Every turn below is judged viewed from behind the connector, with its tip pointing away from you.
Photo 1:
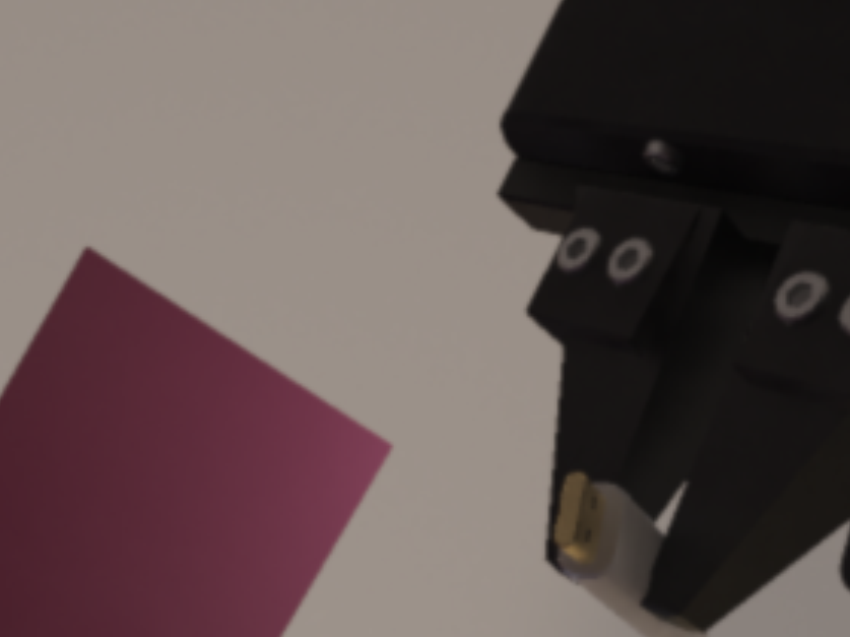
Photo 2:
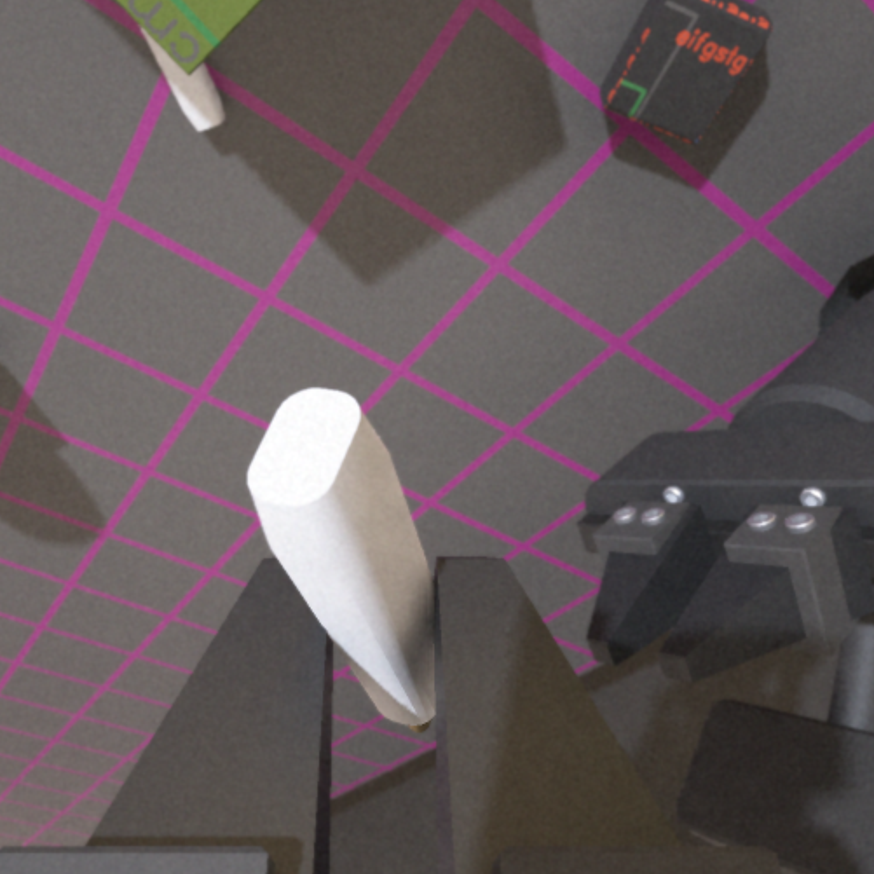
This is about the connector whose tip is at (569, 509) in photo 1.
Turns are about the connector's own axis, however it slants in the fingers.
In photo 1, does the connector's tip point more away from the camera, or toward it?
Toward
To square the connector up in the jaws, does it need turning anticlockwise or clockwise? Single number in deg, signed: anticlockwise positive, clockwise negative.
19.9
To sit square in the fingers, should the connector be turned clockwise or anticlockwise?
Anticlockwise
